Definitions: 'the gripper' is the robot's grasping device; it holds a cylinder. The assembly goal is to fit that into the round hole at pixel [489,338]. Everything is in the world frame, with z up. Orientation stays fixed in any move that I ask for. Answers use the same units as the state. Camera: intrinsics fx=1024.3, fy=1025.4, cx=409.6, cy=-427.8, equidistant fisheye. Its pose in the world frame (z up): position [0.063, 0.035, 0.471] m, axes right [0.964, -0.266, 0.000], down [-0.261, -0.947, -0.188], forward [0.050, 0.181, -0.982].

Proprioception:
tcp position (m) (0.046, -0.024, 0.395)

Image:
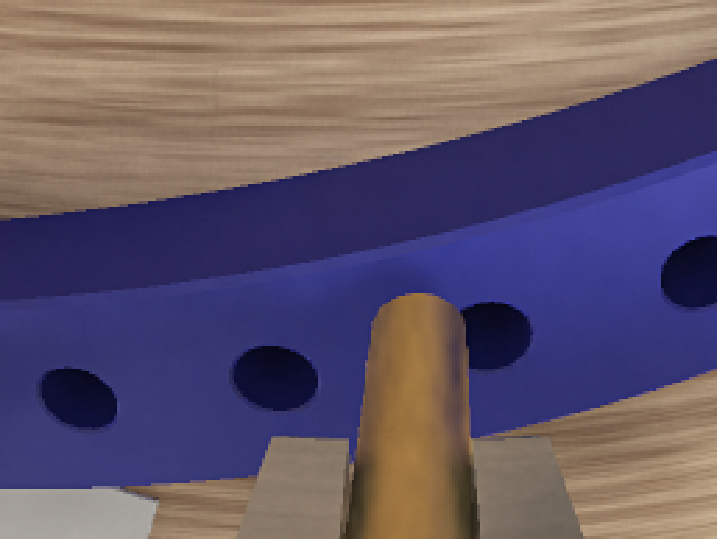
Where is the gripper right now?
(0.046, -0.024, 0.395)
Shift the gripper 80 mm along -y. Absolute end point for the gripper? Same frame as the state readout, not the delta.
(0.046, -0.104, 0.395)
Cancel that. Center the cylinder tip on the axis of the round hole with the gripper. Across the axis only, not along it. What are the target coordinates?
(0.052, -0.034, 0.395)
